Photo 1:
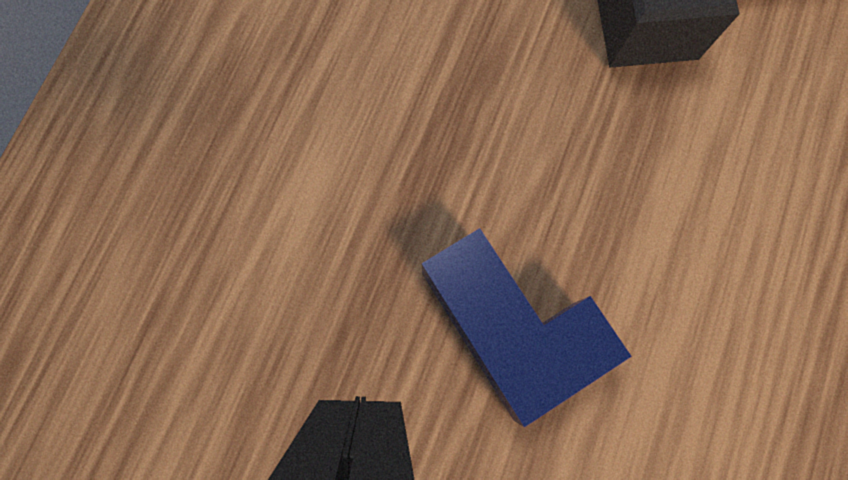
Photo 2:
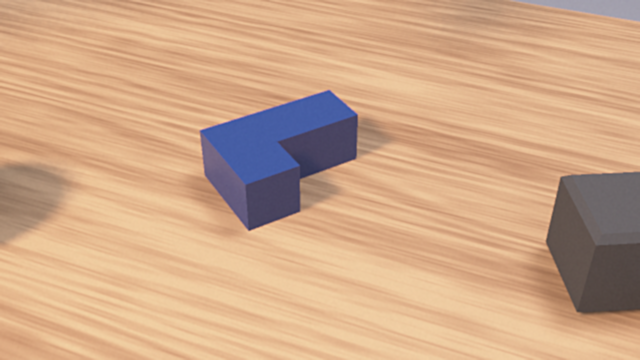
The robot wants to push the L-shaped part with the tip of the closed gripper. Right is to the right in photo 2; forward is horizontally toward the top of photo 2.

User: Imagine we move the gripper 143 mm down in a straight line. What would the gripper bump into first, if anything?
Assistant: Nothing
